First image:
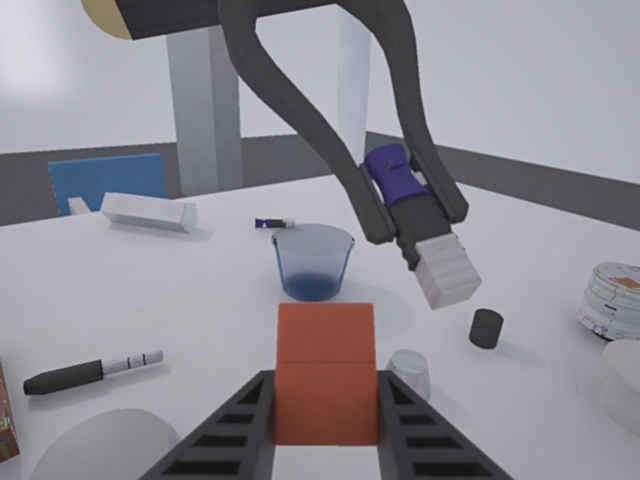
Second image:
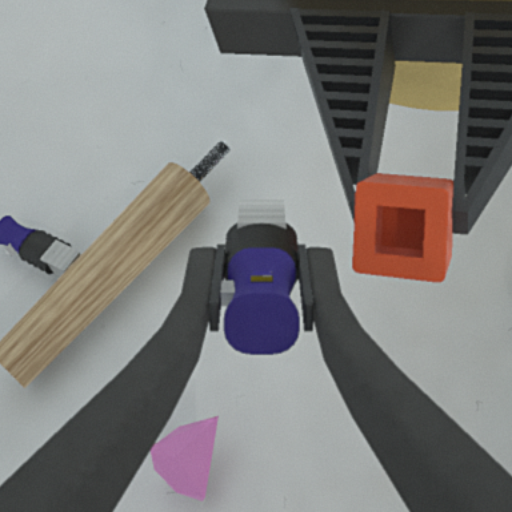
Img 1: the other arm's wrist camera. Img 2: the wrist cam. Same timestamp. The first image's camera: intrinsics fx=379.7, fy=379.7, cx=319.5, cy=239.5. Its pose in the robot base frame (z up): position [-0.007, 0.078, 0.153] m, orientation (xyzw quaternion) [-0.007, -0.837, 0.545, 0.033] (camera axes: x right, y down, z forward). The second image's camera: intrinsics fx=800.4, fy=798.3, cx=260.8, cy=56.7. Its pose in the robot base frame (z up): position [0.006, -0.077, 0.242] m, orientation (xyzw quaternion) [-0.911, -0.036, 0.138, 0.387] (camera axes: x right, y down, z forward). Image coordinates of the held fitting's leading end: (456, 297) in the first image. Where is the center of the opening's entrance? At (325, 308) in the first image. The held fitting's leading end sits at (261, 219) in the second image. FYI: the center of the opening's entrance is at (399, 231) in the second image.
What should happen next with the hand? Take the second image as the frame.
Tilt the held fitting's rear end 16° left and 14° up in the image, pivoting on its tip. Shift the held fitting 27.4 mm right and 1.6 mm down in the image. Then guide it straight in.
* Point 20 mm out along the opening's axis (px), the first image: (325, 219)
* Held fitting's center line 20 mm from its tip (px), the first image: (417, 222)
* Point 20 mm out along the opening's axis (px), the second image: (385, 248)
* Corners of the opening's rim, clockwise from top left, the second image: (376, 205), (425, 209), (422, 258), (374, 253)
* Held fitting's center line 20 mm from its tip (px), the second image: (261, 262)
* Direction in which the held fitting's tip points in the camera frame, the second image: [0.00, -0.18, 0.98]
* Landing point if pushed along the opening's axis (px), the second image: (264, 218)
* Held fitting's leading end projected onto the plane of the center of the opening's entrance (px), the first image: (457, 308)
